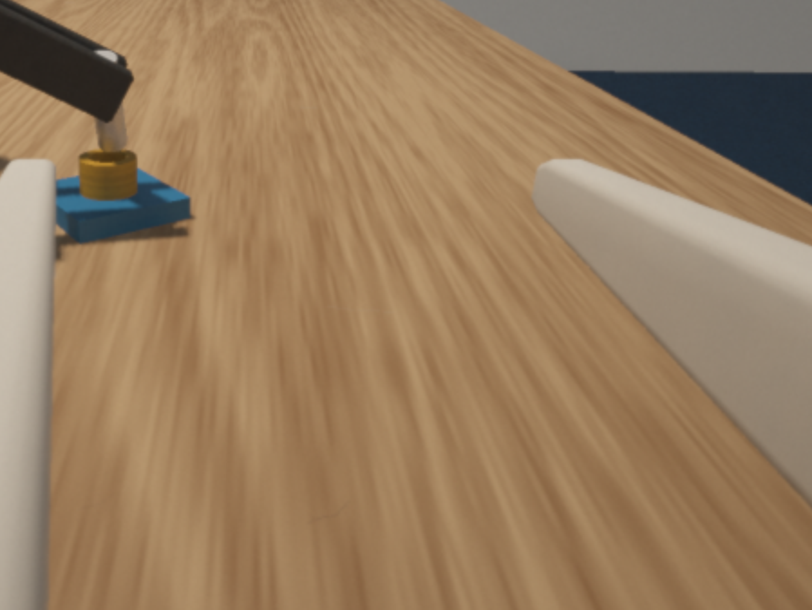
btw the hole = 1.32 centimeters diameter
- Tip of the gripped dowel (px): (112, 142)
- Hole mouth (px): (107, 156)
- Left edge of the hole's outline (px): (89, 157)
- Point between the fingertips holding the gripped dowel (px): (119, 90)
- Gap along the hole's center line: 5.1 mm
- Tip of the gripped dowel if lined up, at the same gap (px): (107, 143)
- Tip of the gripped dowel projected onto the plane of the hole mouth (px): (113, 156)
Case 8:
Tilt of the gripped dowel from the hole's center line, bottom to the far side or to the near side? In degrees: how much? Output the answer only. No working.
Far side, 21°
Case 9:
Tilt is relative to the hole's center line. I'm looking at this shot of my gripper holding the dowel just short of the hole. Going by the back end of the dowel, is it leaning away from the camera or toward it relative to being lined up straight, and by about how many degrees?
Toward the camera, 21°
